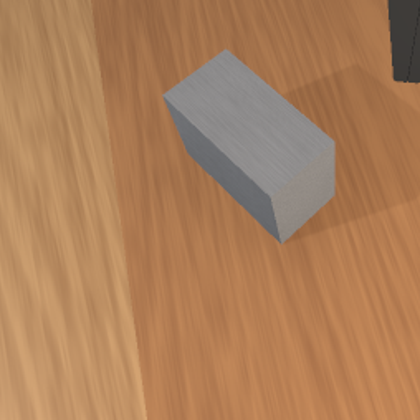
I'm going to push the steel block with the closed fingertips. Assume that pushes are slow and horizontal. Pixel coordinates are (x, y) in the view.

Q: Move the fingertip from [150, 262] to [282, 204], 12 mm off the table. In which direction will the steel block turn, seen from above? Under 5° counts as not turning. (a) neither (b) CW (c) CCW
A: c
